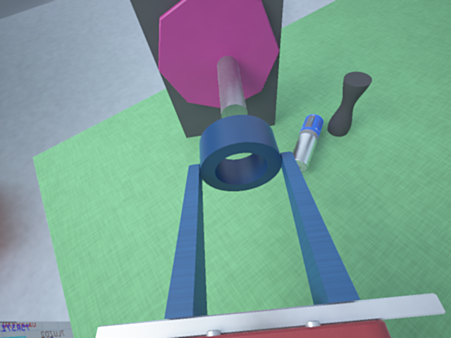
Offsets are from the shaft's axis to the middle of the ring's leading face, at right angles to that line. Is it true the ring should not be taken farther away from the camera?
No

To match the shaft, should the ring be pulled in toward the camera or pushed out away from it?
Pushed out

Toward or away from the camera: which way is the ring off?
Toward the camera
